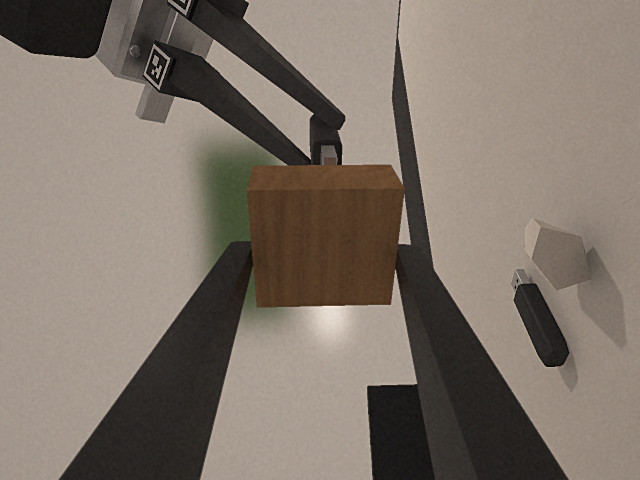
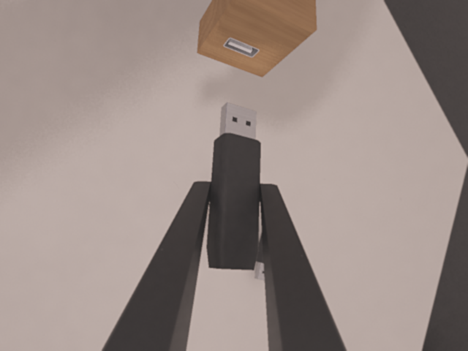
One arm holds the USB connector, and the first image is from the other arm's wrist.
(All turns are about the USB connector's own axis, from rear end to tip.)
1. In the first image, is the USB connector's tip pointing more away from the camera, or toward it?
toward
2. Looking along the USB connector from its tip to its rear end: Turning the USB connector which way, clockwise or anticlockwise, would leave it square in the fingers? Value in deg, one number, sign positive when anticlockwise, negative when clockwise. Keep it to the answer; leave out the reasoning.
-29
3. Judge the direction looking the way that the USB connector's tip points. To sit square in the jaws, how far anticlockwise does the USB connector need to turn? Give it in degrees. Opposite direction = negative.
29
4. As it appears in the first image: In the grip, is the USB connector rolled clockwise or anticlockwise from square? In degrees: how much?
anticlockwise, 29 degrees
